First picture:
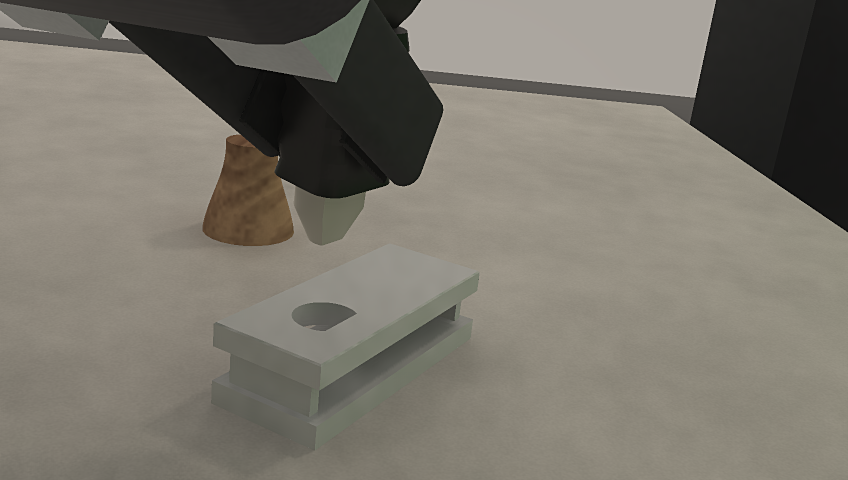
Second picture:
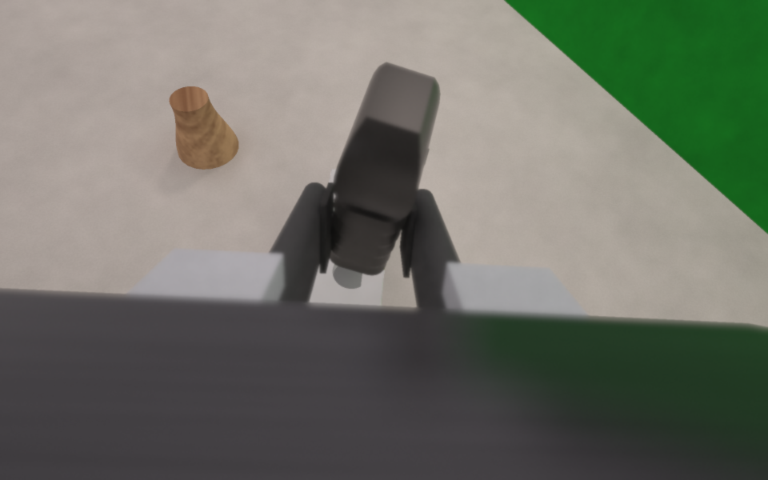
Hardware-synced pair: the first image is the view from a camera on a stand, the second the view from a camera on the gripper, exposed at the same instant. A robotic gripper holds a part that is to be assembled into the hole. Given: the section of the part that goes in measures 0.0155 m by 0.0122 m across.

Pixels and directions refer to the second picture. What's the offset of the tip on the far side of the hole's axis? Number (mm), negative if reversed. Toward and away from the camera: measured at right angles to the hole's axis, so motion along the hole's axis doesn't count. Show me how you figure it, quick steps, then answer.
The second picture: tip at [357, 260], hole at [351, 271]
The first picture: tip at [325, 238], hole at [325, 316]
Let g be the gap along the axis, d the offset away from the second picture's camera, and s the offset to the right in the second picture
s ≈ 1.9 mm
In the second picture it looks 4.1 mm out along the axis: 0.43 g + 0.9 d - 0.01 s = 4.1
In the first picture it looks 17.1 mm out along the axis: 0.9 g + 0.37 d - 0.22 s = 17.1
Solving: g = 21.9 mm, d = -5.9 mm
Answer: -5.9
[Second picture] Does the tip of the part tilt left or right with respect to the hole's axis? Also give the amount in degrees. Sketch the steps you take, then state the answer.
Tip at [357, 260]
50 mm back along its center line: [379, 180]
If it were straight, that would be at [363, 169]
The difference has a component of 16.0 px right
At about 3.94 px/mm, that's 16.0 / 3.94 = 4.1 mm
Its tail end leans asin(4.1 / 50) = 5° that way, so its tip points left
Answer: 5° left
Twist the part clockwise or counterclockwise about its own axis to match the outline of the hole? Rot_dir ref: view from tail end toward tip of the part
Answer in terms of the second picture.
counterclockwise
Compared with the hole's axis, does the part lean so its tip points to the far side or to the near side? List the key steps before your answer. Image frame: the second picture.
Tip at [357, 260]
50 mm back along its center line: [379, 180]
If it were straight, that would be at [363, 169]
The difference has a component of 8.5 px to the near side
At about 3.07 px/mm, that's 8.5 / 3.07 = 2.8 mm
Its tail end leans asin(2.8 / 50) = 3° that way, so its tip points to the far side
Answer: far side
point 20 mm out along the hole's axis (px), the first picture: [331, 237]
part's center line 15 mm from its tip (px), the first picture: [332, 175]
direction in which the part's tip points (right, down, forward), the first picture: [-0.16, 0.90, 0.42]
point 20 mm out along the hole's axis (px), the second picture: [352, 248]
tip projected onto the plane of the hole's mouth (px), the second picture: [355, 284]
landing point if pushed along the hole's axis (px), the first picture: [318, 327]
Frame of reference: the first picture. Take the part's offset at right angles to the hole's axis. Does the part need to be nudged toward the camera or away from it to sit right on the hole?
Away from it
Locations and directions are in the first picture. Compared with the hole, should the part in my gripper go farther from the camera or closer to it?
It should go farther from the camera.
